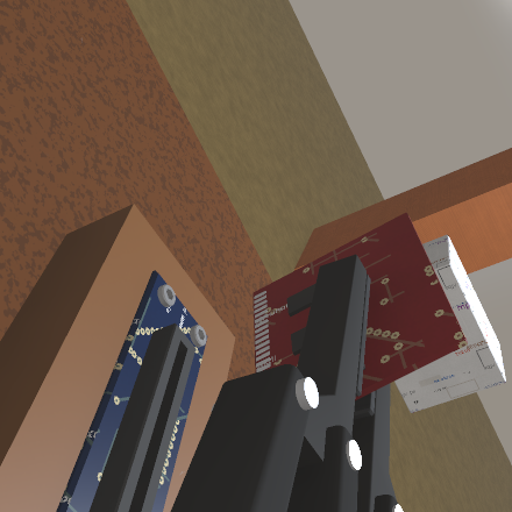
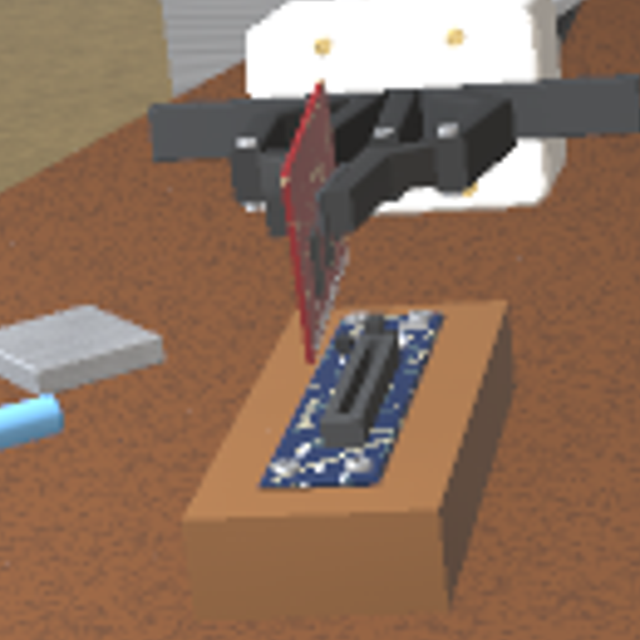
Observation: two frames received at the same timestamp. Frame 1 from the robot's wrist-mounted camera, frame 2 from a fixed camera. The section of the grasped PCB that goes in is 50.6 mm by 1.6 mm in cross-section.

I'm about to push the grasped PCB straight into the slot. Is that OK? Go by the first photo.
Not yet. Swing the grasped PCB's rear end 7° down in the image and 7° towards the camera, pivoting on its leading end. Shift the grasped PCB 0.0075 m down in the image and 0.0132 m towards the camera. Then guide it straight in.
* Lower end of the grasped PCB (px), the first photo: [256, 359]
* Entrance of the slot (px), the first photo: [158, 431]
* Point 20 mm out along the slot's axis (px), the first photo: [238, 403]
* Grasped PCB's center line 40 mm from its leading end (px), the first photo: [412, 278]
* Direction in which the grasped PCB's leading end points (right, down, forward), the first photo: [-0.87, 0.47, 0.11]
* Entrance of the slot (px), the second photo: [360, 374]
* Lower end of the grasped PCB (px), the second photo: [328, 310]
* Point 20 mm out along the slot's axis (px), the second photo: [351, 291]
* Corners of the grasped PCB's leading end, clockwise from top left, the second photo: [341, 260], [348, 260], [314, 364], [307, 364]
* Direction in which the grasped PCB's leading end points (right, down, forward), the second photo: [0.09, 0.85, 0.51]
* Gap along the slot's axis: 0.0205 m
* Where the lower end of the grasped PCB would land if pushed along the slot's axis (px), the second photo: [338, 397]
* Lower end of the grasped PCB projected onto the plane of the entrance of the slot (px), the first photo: [180, 386]
